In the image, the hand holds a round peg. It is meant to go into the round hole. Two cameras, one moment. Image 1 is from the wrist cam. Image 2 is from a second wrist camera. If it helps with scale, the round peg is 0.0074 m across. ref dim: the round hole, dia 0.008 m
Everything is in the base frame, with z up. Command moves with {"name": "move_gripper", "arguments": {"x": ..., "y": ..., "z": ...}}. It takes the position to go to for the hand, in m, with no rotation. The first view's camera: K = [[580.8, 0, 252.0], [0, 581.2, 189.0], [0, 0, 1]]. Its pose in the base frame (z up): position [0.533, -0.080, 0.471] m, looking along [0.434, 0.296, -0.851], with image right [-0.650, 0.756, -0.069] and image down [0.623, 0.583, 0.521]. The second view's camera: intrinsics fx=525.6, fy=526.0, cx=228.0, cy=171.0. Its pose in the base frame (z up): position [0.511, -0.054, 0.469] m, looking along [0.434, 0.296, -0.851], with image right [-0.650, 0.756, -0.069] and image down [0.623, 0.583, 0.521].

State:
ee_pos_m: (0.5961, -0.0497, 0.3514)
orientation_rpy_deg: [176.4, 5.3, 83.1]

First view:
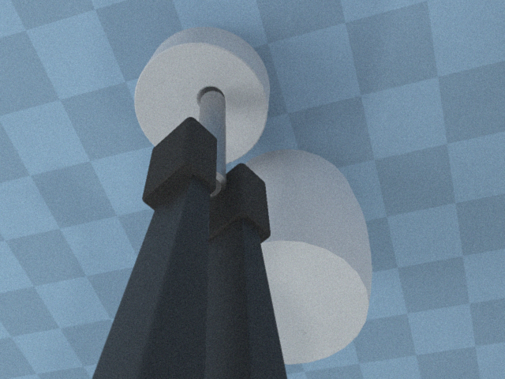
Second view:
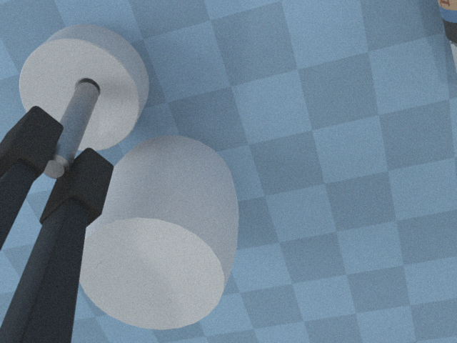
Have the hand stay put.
{"name": "move_gripper", "arguments": {"x": 0.5961, "y": -0.0497, "z": 0.3514}}
